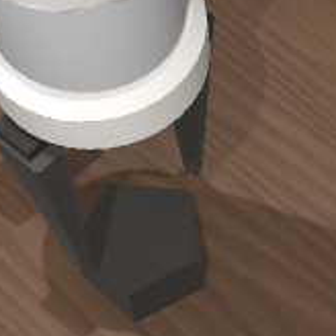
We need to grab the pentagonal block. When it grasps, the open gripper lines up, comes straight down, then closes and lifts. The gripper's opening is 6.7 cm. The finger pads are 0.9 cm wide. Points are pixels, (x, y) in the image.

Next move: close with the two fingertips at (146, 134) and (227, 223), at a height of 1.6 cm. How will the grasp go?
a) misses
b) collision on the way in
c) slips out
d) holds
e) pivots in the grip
a
